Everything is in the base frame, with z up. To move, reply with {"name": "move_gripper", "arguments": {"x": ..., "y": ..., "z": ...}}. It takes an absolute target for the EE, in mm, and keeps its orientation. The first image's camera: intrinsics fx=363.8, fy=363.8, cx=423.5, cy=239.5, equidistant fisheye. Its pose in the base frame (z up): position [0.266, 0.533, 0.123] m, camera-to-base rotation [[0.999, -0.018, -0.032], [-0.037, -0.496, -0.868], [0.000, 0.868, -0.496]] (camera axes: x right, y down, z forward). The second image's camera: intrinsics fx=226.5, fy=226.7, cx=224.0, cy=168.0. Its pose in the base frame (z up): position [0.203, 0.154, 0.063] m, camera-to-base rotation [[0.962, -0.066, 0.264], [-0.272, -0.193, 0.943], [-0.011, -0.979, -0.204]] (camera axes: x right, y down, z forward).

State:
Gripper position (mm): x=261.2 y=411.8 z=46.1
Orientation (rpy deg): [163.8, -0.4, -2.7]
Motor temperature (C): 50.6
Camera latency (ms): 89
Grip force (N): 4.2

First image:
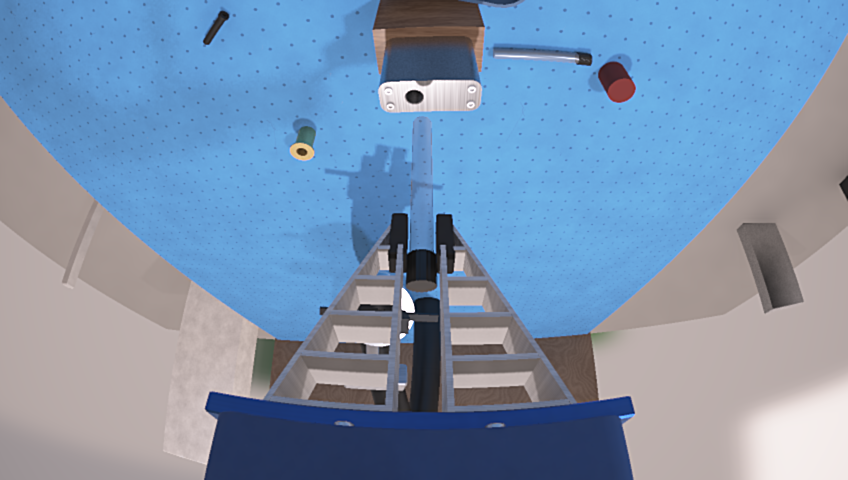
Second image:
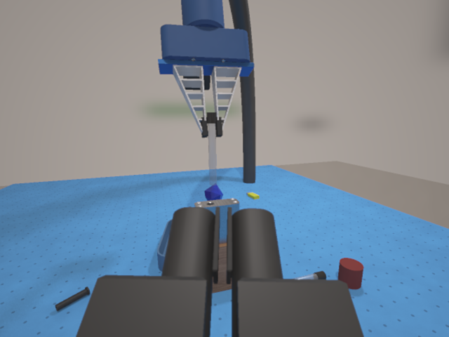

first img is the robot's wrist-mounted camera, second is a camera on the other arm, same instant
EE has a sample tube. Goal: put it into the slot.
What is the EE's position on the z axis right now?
46.1 mm
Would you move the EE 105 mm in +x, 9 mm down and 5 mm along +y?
{"name": "move_gripper", "arguments": {"x": 366.2, "y": 416.8, "z": 37.1}}
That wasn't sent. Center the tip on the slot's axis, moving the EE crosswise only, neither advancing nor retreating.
{"name": "move_gripper", "arguments": {"x": 256.8, "y": 409.8, "z": 46.1}}
